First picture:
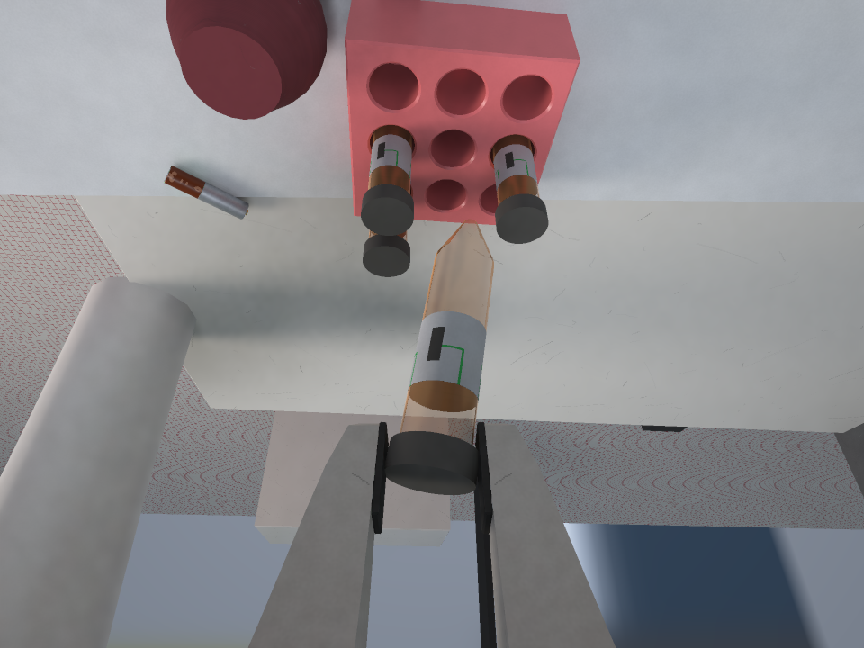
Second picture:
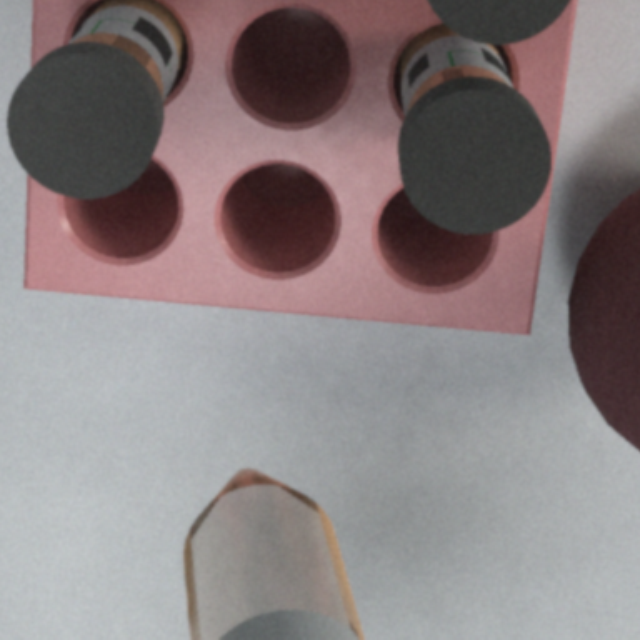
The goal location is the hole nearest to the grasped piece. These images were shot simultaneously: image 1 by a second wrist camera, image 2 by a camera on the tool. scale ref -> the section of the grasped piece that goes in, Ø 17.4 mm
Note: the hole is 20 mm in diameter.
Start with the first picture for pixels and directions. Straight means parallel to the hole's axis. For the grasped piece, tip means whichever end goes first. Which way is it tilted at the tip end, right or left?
right
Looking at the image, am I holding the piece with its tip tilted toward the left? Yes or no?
No
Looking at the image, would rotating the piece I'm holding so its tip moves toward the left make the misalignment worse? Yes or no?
No
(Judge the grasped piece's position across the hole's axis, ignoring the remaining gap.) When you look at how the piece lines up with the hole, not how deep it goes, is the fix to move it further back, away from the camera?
Yes
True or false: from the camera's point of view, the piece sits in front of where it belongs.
True
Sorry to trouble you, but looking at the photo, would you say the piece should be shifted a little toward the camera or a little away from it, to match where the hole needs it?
away
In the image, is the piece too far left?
No
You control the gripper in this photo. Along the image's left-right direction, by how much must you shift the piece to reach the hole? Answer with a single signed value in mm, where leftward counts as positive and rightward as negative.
+1 mm
